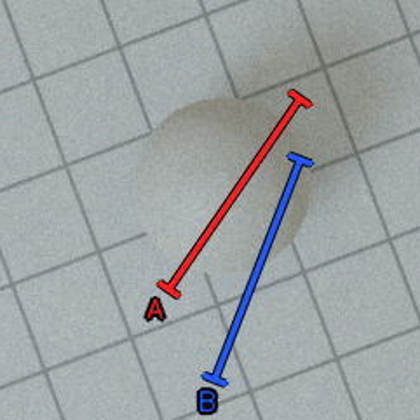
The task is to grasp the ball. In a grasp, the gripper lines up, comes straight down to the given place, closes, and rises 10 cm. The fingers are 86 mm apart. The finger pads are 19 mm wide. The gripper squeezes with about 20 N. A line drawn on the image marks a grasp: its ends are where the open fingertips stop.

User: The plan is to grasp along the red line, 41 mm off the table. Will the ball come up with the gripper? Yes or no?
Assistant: Yes
